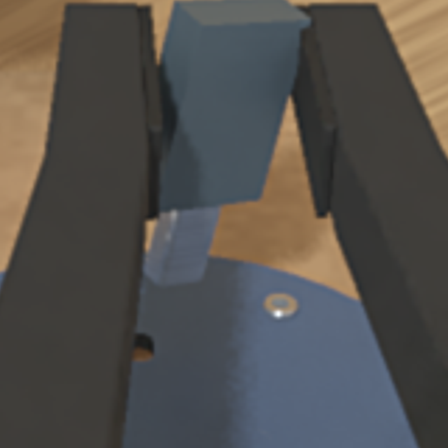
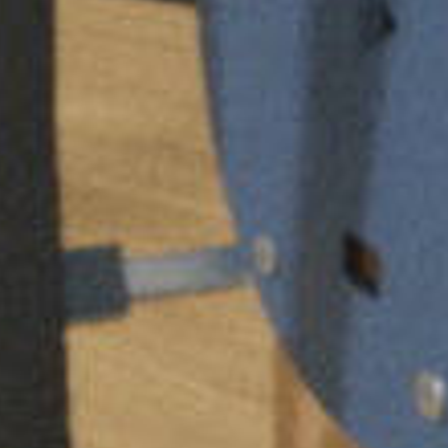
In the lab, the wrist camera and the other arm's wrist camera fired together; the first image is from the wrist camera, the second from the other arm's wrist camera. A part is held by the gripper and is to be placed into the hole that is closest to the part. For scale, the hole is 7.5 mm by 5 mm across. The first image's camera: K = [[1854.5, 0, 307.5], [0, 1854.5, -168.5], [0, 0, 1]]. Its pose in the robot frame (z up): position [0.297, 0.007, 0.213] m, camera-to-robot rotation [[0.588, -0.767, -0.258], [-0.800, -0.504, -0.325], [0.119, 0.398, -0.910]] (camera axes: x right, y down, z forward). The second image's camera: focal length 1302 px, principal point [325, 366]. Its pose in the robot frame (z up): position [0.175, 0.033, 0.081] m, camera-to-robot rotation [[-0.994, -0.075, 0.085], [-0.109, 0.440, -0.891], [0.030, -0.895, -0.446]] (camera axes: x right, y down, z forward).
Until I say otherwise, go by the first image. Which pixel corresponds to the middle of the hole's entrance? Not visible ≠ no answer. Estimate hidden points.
[121, 347]

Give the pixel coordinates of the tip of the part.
[172, 274]

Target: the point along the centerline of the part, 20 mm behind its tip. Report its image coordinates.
[213, 122]

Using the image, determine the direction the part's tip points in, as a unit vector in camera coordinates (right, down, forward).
[-0.25, 0.92, 0.29]

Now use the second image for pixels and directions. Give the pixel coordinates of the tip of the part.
[239, 267]

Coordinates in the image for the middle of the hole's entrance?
[361, 265]

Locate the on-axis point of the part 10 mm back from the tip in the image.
[130, 282]

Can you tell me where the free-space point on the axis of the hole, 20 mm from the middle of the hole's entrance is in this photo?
[151, 298]

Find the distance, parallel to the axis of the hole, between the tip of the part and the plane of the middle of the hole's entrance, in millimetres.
9.5 mm

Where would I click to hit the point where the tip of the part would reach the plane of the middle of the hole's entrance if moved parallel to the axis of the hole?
[333, 252]

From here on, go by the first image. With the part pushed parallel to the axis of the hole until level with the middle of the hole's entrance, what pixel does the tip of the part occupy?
[169, 341]

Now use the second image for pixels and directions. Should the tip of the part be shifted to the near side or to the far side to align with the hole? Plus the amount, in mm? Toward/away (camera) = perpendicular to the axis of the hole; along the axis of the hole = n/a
5.5 mm to the near side

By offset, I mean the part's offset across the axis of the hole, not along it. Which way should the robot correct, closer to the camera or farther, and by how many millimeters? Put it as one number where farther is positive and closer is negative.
-5.5 mm

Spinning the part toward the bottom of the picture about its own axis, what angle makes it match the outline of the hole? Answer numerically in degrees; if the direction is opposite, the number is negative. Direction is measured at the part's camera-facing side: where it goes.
28

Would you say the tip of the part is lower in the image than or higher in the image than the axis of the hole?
Higher

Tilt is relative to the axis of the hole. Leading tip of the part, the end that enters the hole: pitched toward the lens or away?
Toward the lens

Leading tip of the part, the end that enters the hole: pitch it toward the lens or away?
Away

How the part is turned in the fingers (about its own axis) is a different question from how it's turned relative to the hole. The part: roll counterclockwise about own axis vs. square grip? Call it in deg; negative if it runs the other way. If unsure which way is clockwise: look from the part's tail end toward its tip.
28

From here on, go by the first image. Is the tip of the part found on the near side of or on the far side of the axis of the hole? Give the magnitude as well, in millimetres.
1.3 mm to the far side

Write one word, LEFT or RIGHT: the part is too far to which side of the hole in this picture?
RIGHT

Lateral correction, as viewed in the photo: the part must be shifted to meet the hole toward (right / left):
Left
